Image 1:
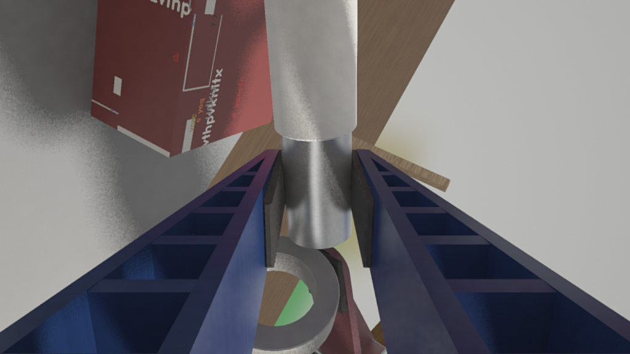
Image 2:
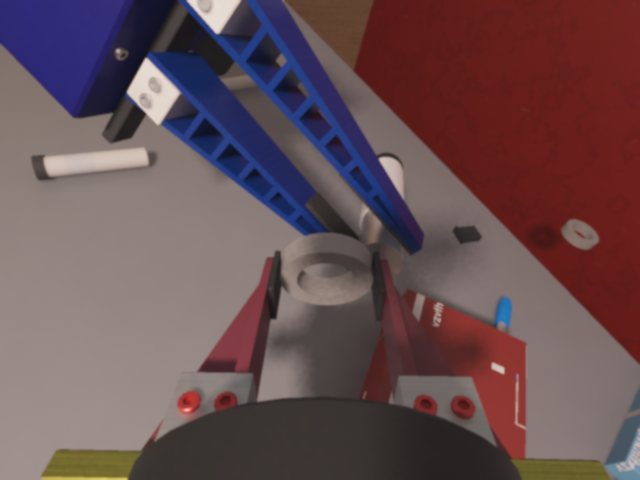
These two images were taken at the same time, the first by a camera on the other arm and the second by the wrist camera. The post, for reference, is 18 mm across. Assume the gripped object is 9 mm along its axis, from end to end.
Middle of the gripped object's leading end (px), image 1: (275, 286)
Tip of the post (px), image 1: (319, 230)
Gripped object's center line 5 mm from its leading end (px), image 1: (274, 296)
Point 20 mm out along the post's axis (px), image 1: (321, 286)
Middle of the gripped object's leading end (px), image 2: (326, 261)
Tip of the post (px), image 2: (379, 262)
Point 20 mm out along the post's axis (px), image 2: (376, 295)
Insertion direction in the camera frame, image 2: [0.17, -0.51, 0.84]
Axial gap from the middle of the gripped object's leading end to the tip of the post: 6.6 mm
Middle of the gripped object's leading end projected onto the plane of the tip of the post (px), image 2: (329, 252)
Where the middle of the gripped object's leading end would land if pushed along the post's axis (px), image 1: (273, 266)
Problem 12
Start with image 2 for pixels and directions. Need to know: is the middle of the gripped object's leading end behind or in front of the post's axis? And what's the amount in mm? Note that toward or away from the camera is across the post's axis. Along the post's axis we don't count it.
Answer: In front, 0.5 mm
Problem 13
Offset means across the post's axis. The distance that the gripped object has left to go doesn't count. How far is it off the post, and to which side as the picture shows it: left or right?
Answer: 19.6 mm to the left
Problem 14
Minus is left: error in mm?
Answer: -19.6 mm
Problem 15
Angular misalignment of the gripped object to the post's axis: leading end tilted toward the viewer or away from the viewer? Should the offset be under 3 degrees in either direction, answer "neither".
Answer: Toward
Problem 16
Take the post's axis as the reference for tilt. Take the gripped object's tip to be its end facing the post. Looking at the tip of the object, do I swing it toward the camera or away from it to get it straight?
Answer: Away
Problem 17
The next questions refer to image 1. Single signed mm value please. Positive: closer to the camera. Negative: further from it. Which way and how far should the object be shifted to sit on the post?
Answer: -14.9
